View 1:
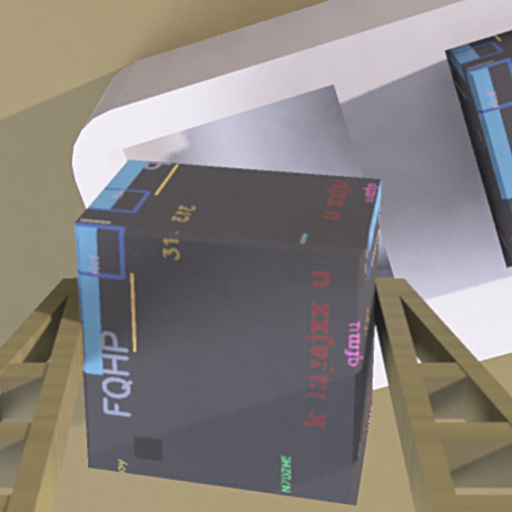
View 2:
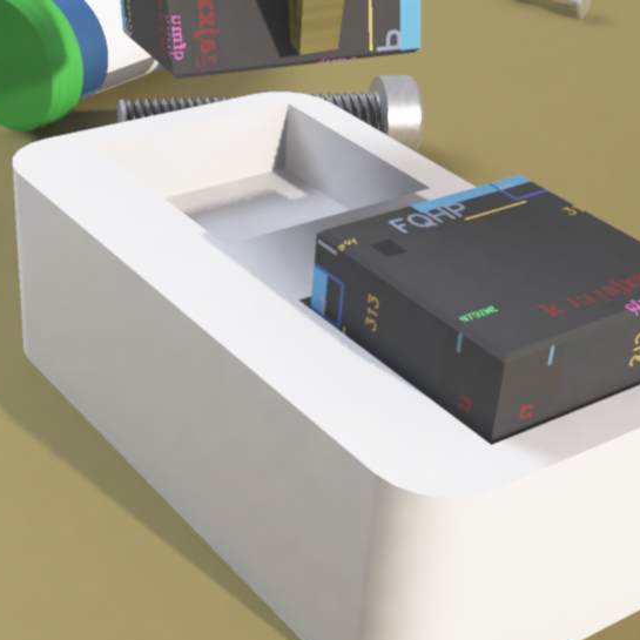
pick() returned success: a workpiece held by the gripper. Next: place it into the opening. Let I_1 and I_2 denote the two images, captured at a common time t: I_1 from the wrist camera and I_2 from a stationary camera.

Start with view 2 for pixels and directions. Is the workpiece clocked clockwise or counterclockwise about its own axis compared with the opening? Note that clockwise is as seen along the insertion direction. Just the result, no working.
Clockwise
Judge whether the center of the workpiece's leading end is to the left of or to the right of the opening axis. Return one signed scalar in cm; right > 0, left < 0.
-0.05
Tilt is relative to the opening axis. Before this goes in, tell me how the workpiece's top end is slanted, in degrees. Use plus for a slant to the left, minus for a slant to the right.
+6°
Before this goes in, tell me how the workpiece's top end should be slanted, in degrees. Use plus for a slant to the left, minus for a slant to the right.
-6°
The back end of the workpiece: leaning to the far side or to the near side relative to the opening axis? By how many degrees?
Far side, 9°
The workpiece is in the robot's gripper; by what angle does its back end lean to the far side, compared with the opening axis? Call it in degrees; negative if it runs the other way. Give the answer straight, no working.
9
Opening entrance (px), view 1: (255,226)
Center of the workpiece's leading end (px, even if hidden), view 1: (252,282)
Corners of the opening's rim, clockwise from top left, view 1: (105,154), (333,84), (400,297), (182,359)
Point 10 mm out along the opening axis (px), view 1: (254,250)
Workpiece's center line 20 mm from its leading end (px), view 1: (223,351)
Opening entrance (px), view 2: (260,166)
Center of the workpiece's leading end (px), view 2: (263,44)
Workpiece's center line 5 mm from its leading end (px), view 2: (261,11)
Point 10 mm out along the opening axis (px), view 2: (263,110)
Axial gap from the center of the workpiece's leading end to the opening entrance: 2.10 cm
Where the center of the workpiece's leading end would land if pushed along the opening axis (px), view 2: (257,166)
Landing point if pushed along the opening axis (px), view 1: (254,229)
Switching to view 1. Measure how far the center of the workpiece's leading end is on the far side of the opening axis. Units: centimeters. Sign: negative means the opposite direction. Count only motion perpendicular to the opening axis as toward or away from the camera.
0.05
